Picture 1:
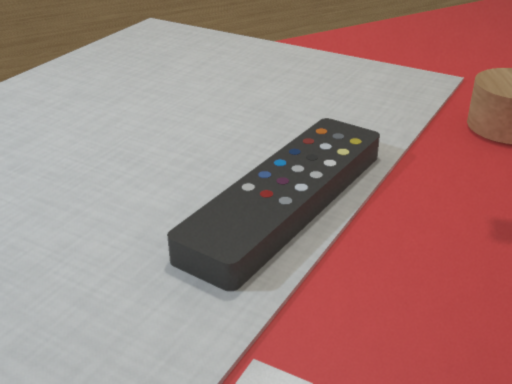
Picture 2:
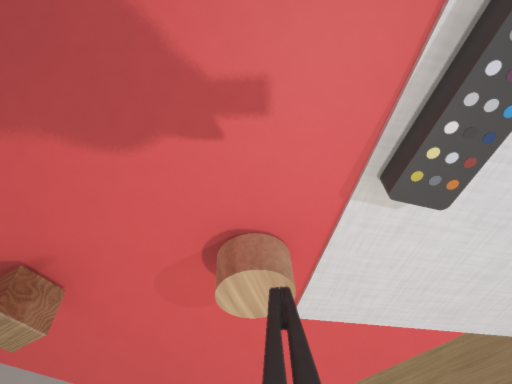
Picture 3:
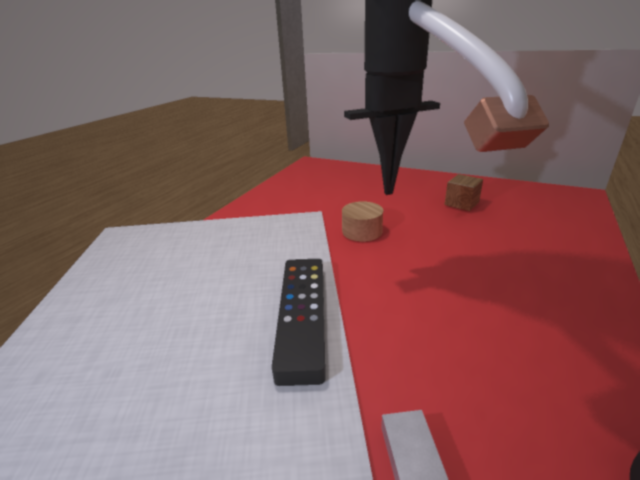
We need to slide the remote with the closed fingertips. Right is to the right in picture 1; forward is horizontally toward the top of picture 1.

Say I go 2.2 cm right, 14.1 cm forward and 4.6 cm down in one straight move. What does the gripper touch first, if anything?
Nothing
